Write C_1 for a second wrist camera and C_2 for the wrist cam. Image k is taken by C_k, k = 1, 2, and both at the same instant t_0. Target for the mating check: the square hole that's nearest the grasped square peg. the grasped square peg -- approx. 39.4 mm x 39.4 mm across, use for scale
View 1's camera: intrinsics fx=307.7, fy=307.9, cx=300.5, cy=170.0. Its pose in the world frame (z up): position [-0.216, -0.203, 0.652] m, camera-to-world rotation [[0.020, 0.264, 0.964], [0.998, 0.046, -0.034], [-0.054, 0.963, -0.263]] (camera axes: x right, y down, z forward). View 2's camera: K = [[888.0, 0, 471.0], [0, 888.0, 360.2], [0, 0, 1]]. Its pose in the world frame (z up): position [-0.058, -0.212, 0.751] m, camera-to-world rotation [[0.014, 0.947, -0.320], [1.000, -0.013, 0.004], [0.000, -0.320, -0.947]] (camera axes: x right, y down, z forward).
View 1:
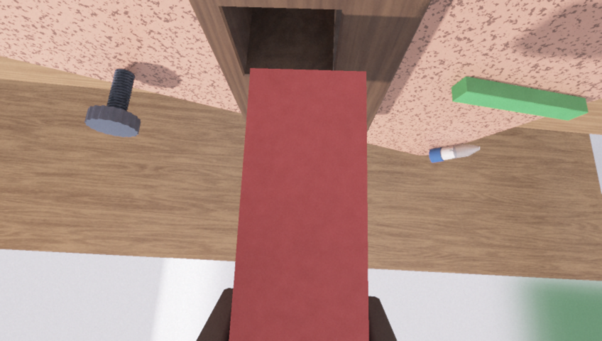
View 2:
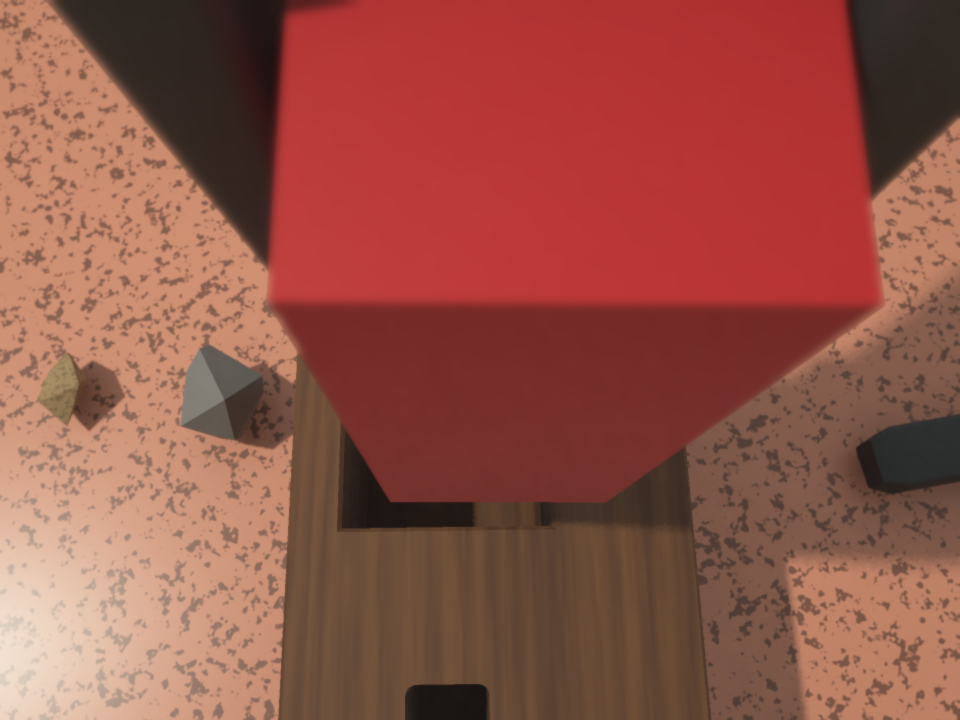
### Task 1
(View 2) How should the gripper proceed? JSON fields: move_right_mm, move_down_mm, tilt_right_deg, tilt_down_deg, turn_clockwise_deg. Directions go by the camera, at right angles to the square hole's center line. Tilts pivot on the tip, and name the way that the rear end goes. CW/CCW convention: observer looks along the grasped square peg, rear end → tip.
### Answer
{"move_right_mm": -10.3, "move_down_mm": -0.2, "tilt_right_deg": -1, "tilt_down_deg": -3, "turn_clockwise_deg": -1}
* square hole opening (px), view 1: [285, 48]
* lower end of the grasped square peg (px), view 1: [307, 95]
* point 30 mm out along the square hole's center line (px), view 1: [280, 114]
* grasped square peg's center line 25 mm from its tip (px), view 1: [305, 156]
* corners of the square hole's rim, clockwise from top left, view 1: [221, 7], [342, 11], [332, 78], [244, 75]
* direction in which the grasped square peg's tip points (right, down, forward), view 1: [0.04, -0.98, 0.21]
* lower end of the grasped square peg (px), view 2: [497, 397]
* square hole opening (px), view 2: [446, 424]
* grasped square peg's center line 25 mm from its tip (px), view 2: [504, 361]
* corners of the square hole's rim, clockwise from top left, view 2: [347, 330], [543, 328], [551, 525], [341, 528]
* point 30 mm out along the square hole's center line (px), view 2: [441, 382]
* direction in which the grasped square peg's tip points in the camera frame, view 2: [-0.02, 0.27, 0.96]
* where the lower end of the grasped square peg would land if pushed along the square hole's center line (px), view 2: [494, 425]
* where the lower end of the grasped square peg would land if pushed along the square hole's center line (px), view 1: [309, 50]
